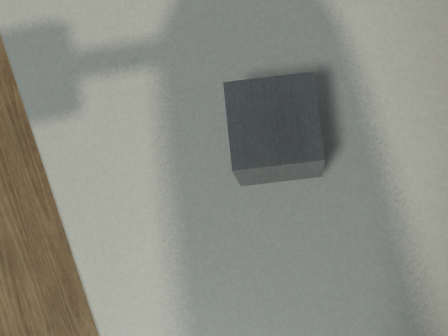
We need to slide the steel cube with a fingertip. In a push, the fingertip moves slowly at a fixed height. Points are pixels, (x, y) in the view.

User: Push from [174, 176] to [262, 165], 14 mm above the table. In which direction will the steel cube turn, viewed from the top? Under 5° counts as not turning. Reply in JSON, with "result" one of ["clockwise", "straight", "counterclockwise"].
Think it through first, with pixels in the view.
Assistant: In the view, it goes mostly right.
The center of mass is at [275, 131]. Projected to the push's height, it's at [276, 137].
The push's line passes below the center of mass.
Pushing right, below the center of mass, turns it counterclockwise.
Answer: {"result": "counterclockwise"}
